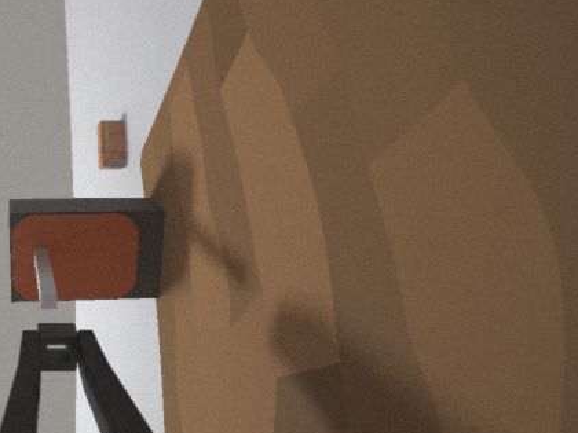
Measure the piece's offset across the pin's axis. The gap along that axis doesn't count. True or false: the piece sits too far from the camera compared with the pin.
True
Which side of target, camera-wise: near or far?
Far.
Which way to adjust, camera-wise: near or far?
Near.
